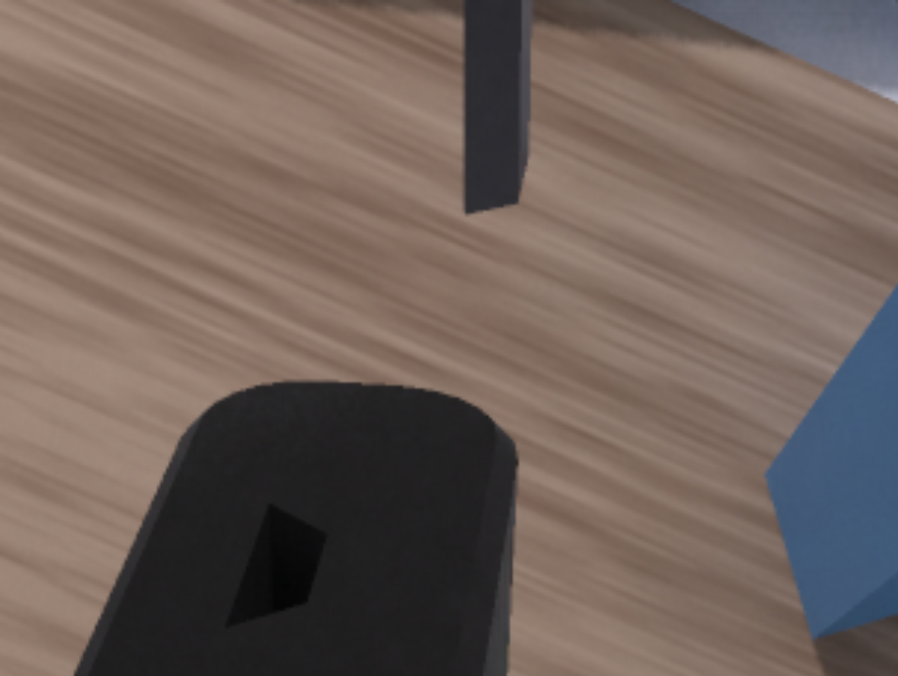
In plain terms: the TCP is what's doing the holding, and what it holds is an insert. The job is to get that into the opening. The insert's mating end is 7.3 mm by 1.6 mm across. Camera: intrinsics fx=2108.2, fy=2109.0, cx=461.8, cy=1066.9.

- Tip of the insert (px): [499, 182]
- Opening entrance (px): [282, 565]
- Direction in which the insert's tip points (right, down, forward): [0.00, 0.78, 0.62]
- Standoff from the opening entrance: 12.0 mm
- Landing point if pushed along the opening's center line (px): [484, 533]
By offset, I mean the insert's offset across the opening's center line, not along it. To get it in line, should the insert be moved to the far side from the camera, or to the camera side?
To the camera side, 2.6 mm.
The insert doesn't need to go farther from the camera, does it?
No, it doesn't.
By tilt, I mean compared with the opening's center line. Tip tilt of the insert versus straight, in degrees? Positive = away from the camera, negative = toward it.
-3°
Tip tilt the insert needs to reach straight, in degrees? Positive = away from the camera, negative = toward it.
+3°
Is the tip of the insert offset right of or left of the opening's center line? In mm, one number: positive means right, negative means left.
+7.0
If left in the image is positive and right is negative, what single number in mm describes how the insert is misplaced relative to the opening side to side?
-7.0 mm
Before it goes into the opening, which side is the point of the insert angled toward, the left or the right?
It's angled toward the right.
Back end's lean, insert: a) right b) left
b
